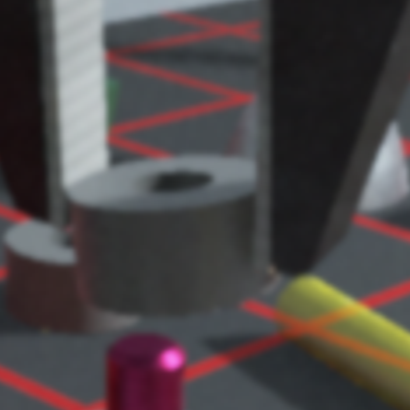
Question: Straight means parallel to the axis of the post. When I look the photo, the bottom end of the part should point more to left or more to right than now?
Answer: left
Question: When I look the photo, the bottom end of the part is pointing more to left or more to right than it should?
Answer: right
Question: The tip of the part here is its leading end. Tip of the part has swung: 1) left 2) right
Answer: 2
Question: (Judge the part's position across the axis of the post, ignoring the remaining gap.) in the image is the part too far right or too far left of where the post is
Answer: too far right
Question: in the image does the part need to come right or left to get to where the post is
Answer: left
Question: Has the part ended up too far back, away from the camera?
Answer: Yes
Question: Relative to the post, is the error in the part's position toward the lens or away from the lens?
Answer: Away from the lens
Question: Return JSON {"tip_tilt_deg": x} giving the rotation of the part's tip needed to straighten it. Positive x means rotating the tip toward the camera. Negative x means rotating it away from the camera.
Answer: {"tip_tilt_deg": -3.3}
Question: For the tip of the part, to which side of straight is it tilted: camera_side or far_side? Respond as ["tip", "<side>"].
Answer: ["tip", "camera_side"]
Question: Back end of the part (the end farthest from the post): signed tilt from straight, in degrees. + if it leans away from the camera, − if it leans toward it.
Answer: 3.3°
